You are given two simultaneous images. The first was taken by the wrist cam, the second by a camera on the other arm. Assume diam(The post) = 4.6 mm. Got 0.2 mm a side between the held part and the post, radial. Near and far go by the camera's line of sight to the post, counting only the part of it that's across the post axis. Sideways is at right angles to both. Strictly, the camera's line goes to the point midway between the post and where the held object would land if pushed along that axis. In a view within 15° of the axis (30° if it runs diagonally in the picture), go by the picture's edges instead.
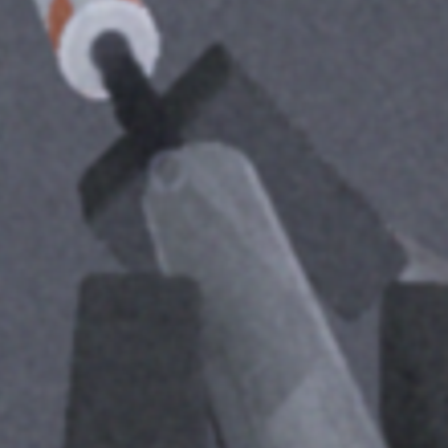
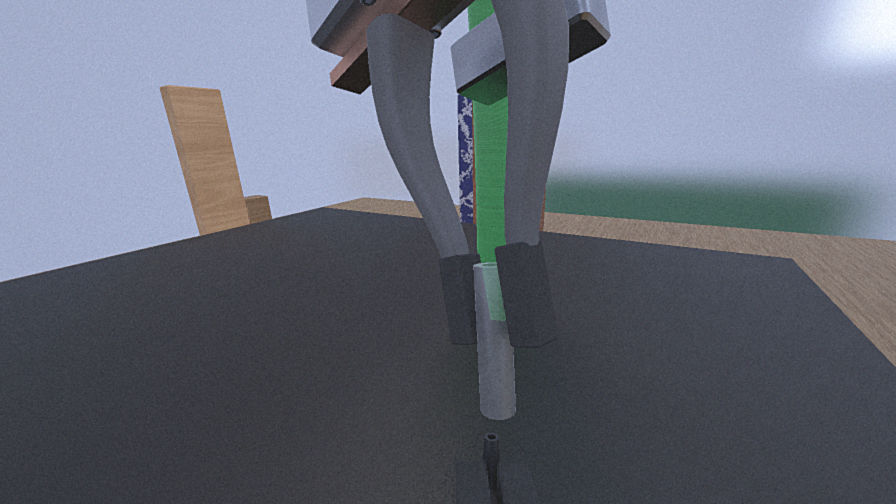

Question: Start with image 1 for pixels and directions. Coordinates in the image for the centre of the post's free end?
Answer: (168, 171)
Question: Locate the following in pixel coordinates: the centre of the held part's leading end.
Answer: (201, 197)
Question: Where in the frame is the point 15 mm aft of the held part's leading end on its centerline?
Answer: (247, 314)
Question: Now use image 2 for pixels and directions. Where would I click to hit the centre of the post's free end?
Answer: (491, 436)
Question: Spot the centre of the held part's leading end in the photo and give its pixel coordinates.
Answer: (498, 410)
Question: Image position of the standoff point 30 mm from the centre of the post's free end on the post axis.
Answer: (493, 328)
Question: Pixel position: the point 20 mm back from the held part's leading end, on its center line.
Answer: (494, 338)
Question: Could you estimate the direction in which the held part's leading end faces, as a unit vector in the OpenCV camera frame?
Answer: [0.06, 0.99, 0.10]
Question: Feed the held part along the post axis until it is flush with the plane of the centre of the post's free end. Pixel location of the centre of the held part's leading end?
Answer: (497, 436)
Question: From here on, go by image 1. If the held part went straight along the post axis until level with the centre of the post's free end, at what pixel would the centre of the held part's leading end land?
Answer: (179, 154)
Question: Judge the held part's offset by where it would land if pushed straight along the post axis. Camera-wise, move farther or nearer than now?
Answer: Farther
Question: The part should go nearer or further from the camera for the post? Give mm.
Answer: Further, 1 mm.
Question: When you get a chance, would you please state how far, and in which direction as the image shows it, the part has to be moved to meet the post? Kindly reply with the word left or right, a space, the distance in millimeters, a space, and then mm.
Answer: left 1 mm
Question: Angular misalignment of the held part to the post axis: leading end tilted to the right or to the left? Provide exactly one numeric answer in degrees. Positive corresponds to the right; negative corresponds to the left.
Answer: 3
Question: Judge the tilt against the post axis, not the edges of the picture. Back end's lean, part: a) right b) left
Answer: b
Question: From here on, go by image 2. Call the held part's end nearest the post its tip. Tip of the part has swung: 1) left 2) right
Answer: 2
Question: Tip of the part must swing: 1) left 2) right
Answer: 1
